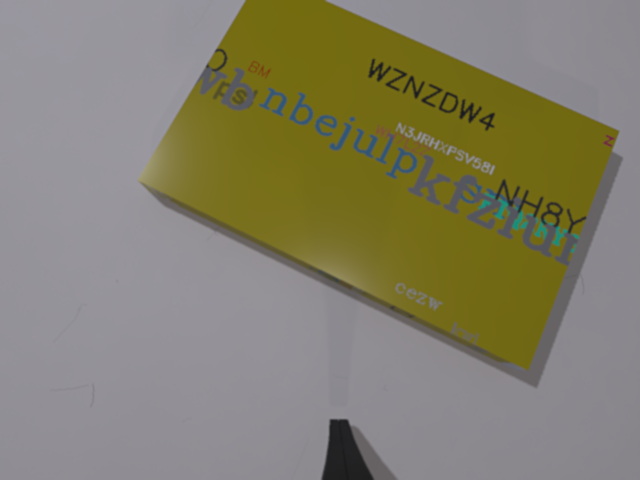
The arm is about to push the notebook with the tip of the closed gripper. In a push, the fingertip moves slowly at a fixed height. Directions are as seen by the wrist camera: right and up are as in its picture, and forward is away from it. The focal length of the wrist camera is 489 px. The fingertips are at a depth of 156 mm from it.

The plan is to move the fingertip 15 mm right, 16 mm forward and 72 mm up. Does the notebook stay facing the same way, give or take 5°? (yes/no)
yes

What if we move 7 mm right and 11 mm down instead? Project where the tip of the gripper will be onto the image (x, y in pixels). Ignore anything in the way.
[360, 457]

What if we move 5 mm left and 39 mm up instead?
[323, 302]
